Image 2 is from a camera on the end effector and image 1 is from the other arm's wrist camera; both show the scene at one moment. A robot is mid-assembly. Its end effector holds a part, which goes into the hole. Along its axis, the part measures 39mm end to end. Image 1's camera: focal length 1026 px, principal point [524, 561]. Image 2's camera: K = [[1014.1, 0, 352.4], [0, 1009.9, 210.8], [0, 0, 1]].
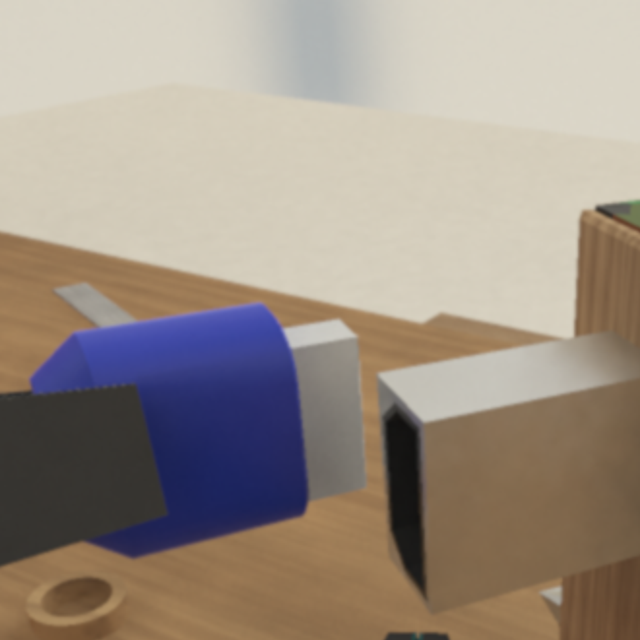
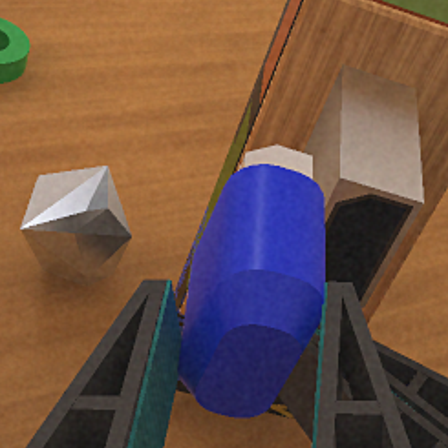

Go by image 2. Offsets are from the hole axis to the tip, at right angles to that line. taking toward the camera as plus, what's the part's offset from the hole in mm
+10.7 mm
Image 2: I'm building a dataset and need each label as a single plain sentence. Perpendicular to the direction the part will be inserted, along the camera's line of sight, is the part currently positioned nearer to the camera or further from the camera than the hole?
It is positioned nearer to the camera.
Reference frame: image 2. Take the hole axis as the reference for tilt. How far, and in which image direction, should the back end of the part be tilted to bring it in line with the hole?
2° to the left
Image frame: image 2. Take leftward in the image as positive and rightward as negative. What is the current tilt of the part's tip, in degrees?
2°
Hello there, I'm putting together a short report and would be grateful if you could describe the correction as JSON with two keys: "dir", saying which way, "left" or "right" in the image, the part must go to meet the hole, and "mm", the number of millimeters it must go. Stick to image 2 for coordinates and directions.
{"dir": "right", "mm": 16.5}
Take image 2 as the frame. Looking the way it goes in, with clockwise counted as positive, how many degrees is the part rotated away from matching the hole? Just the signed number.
+2
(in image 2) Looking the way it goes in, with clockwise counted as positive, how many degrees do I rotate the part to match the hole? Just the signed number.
-2
